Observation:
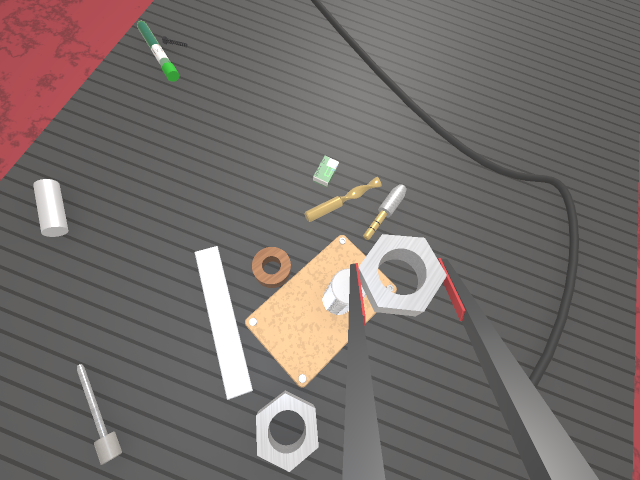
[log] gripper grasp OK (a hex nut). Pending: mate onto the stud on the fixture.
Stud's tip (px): [349, 285]
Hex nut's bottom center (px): [396, 280]
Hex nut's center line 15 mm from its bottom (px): [400, 273]
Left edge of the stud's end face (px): [332, 285]
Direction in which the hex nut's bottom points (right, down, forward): [0.07, 0.34, 0.94]
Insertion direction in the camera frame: [-0.09, 0.33, 0.94]
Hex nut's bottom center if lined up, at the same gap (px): [356, 277]
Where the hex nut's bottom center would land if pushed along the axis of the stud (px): [385, 287]
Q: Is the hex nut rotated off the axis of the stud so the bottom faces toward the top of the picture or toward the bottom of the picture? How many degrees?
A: 0°
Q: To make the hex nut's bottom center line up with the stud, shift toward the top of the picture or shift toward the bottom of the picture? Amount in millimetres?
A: Up, 0.7 mm
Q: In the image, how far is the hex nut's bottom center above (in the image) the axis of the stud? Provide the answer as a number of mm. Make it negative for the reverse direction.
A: -0.7
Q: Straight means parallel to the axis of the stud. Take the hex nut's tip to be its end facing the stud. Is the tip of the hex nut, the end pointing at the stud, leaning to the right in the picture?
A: Yes
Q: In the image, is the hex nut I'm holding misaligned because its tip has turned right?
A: Yes
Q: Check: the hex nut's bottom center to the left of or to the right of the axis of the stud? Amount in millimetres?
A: Right, 22.8 mm
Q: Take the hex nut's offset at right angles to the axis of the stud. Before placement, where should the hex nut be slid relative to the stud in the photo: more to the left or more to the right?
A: It should be slid more to the left.
